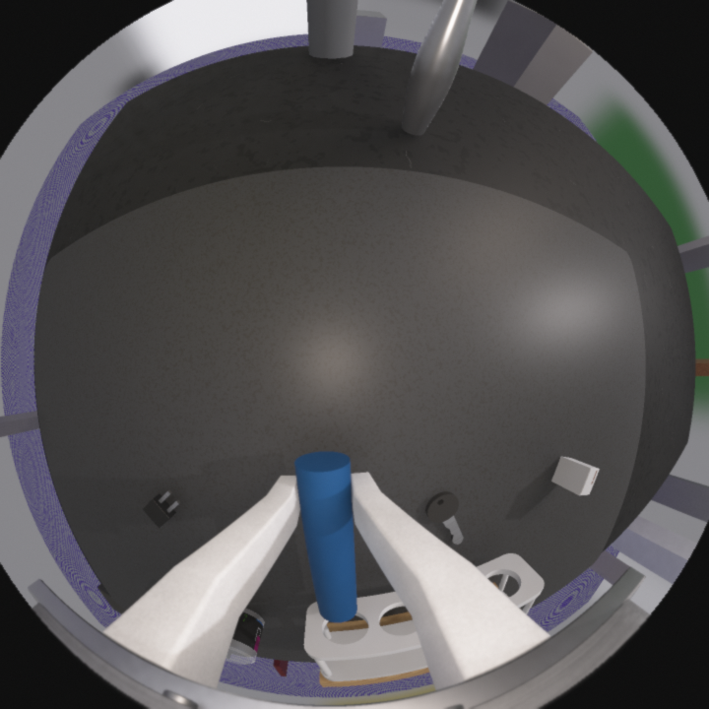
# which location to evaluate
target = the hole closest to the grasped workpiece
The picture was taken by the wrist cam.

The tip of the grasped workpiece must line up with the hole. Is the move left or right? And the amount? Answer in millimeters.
0.9 mm right
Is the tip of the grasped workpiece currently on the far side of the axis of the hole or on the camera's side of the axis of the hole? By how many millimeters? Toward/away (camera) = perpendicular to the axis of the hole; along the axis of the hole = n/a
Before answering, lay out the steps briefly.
Tip at [338, 608], hole at [345, 626]
Gap along the axis ≈ 6.9 mm
Pushed straight in, it lands at [339, 614]
Its miss has a component of 13.7 px away from the camera
Scale that way ≈ 1.21 px/mm
Offset = 13.7 / 1.21 = 11.3 mm
Answer: 11.3 mm to the far side
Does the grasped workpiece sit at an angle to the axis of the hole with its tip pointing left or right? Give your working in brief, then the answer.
Tip at [338, 608]
50 mm back along its center line: [331, 558]
If it were straight, that would be at [324, 558]
The difference has a component of 7.3 px right
At about 2.02 px/mm, that's 7.3 / 2.02 = 3.6 mm
Its tail end leans asin(3.6 / 50) = 4° that way, so its tip points left
Answer: left
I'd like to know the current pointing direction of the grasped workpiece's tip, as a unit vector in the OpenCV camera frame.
[0.05, 1.00, -0.01]
